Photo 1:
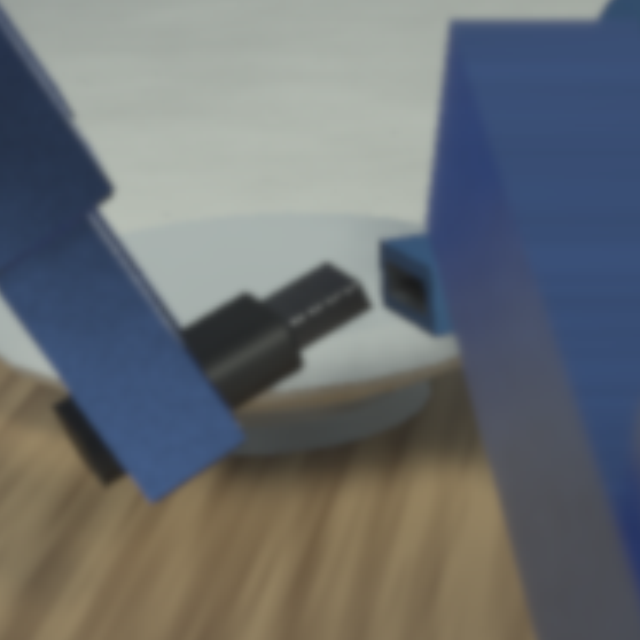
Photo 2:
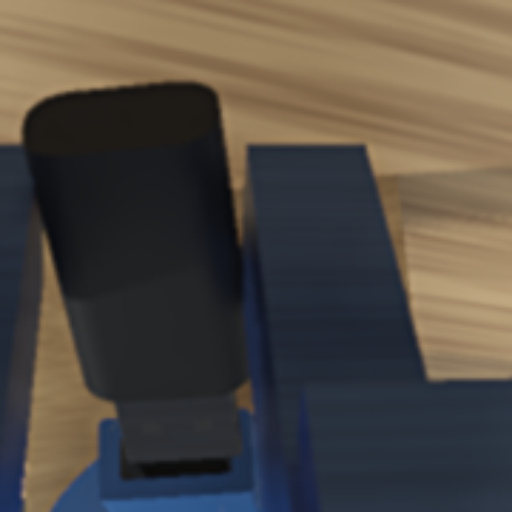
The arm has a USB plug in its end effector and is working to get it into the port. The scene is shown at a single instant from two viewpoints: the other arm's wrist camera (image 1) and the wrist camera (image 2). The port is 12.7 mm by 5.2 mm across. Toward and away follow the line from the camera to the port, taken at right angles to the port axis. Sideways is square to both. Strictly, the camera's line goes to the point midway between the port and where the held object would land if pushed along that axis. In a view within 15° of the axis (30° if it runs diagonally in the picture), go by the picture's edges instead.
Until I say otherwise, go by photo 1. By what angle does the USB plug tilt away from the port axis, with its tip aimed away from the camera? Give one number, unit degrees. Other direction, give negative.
-8
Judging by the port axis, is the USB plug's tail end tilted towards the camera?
No
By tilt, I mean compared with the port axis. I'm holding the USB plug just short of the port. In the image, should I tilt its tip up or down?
Down
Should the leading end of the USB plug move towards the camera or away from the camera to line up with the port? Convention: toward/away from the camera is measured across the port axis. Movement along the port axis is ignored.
Towards
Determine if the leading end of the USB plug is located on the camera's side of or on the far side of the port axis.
Far side
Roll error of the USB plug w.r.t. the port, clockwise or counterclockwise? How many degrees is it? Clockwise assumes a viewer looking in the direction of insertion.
0°
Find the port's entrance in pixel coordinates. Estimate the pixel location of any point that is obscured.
(406,287)
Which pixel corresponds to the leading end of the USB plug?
(350,283)
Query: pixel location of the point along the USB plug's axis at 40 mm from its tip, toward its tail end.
(98,433)
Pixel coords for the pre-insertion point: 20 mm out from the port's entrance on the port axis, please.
(268,311)
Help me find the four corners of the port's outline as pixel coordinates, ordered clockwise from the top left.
(385,258), (425,280), (427,318), (387,294)
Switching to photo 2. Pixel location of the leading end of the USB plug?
(185,444)
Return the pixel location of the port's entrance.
(175,455)
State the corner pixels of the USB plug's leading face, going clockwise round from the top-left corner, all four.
(130,432), (241,425), (241,457), (128,464)
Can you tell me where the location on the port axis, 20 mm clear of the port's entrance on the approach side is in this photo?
(144,394)
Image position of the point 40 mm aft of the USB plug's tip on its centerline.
(125,146)
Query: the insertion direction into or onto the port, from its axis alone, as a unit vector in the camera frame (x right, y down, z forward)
[0.17, 0.47, 0.87]
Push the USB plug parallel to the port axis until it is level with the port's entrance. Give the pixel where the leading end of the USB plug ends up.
(194,464)
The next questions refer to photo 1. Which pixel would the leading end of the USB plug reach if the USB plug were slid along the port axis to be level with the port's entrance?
(398,275)
